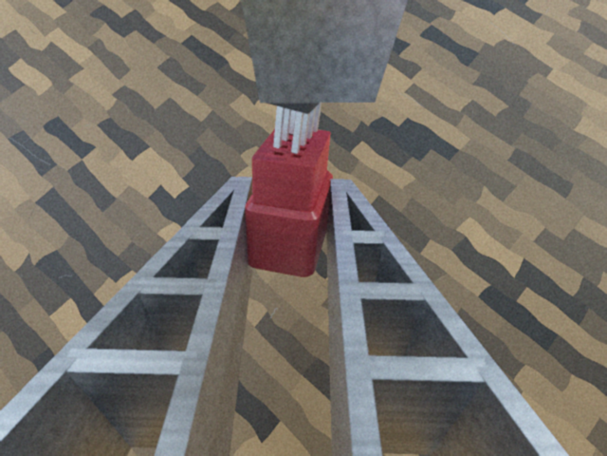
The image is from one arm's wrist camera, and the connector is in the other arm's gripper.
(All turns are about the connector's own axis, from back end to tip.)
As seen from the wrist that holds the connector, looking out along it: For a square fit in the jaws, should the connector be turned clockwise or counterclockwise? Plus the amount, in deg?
Counterclockwise, 23.8 degrees
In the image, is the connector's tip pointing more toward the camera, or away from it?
Away
